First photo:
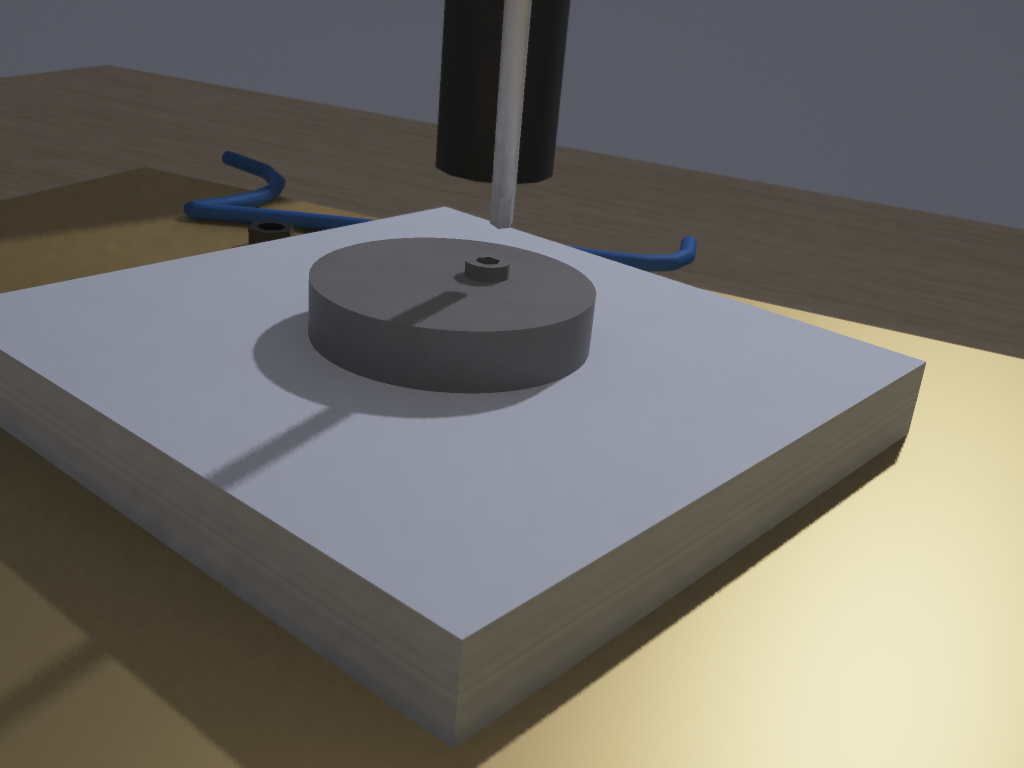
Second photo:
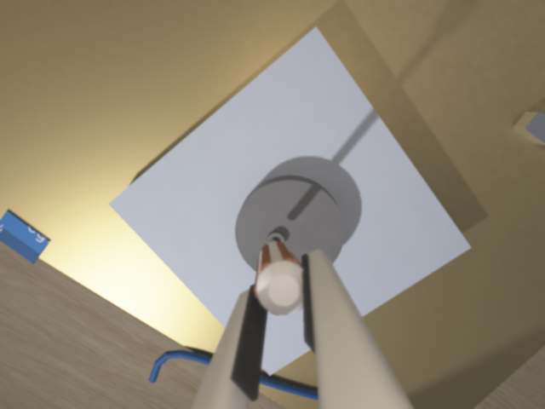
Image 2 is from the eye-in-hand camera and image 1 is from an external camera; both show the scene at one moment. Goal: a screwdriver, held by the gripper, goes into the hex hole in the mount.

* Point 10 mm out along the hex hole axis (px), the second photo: (275, 246)
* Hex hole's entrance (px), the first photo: (487, 260)
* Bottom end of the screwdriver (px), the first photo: (501, 223)
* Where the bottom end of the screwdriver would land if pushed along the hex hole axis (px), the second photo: (272, 237)
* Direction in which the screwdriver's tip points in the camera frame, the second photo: [-0.04, 0.05, 1.00]
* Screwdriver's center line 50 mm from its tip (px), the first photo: (514, 47)
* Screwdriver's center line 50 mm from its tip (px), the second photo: (273, 251)
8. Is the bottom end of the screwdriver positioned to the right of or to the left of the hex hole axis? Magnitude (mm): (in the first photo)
Right, 3 mm
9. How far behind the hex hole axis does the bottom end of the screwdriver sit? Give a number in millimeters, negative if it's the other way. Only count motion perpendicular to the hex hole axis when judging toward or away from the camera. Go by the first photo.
-2
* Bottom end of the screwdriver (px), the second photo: (271, 243)
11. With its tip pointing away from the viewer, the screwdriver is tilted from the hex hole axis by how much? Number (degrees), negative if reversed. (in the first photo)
19
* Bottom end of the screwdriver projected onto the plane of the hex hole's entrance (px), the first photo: (497, 264)
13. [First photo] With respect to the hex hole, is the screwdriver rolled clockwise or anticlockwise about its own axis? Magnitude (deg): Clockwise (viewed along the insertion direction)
Clockwise, 3 deg
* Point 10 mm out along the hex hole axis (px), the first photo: (490, 225)
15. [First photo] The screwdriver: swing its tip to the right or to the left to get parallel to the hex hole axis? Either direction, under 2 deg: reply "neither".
neither
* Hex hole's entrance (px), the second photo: (275, 241)
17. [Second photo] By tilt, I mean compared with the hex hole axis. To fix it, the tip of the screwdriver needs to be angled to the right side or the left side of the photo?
It needs to be angled to the right side.
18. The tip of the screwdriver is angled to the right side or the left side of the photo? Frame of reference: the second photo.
It is angled to the left side.
